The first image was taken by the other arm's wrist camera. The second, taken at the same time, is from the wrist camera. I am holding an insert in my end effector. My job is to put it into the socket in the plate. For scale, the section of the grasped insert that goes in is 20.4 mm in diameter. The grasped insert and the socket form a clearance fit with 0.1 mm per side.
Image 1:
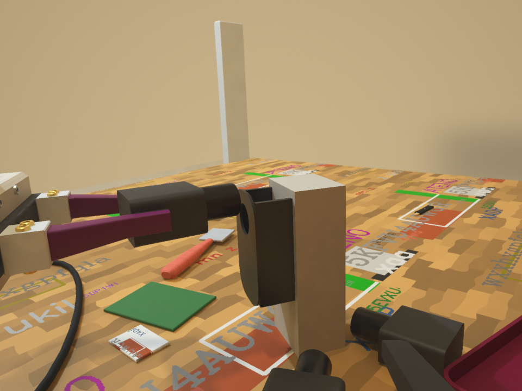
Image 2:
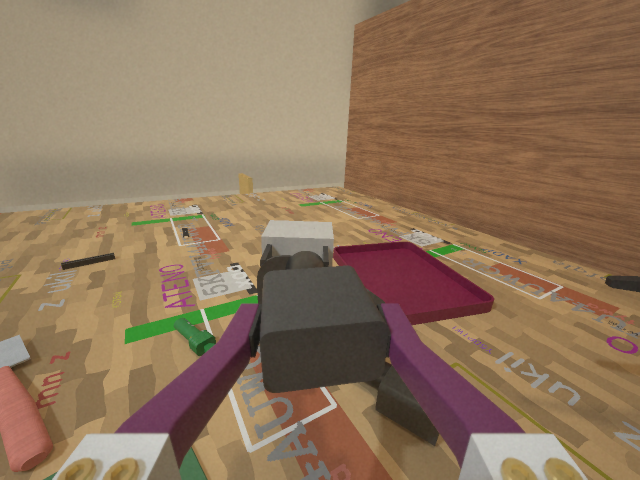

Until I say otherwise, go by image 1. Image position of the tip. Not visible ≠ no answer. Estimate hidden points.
(234, 199)

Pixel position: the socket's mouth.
(244, 219)

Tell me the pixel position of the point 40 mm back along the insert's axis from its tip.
(169, 209)

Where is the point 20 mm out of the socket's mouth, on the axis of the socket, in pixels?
(213, 223)

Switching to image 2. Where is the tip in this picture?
(304, 267)

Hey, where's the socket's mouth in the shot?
(291, 286)

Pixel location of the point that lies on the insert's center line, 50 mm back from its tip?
(319, 329)

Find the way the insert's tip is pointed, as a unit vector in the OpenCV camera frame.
[-0.15, -0.36, 0.92]

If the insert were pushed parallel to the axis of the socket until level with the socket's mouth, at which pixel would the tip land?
(305, 261)

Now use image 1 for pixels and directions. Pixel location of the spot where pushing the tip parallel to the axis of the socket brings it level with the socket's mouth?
(246, 197)

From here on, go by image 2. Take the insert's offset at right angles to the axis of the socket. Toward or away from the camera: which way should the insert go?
Away from the camera

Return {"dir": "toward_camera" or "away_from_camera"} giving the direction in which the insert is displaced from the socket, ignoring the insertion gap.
{"dir": "toward_camera"}

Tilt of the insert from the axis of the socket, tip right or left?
Left

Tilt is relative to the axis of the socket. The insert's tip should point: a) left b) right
b
